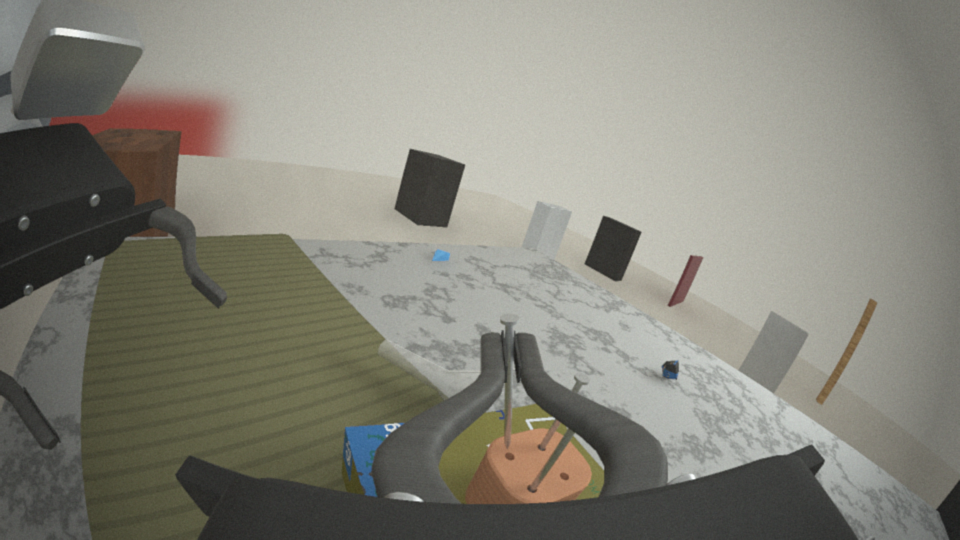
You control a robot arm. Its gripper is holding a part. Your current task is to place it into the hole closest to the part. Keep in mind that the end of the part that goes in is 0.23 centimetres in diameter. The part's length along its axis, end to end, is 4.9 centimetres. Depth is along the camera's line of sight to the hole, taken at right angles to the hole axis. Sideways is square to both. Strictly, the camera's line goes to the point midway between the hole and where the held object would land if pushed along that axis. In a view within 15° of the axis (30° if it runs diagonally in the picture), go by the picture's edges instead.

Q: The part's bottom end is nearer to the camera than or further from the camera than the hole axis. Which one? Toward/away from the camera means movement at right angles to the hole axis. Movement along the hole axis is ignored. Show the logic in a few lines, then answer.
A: Leading end at (507, 449), hole at (509, 456)
Gap along the axis ≈ 0.2 mm
Pushed straight in, it lands at (507, 449)
Its miss has a component of 5.1 px further from the camera
Scale that way ≈ 2.13 px/mm
Offset = 5.1 / 2.13 = 2.4 mm
Answer: Further
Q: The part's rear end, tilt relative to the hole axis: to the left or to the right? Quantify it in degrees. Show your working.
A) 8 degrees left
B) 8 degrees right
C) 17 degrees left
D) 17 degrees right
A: Leading end at (507, 449)
30 mm back along its center line: (508, 377)
If it were straight, that would be at (542, 381)
The difference has a component of 31.7 px to the left
At about 3.53 px/mm, that's 31.7 / 3.53 = 9.0 mm
Its rear end leans asin(9.0 / 30) = 17° that way, so its leading end points to the right
Answer: C
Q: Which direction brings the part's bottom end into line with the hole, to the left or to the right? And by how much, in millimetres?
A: 1.9 mm right
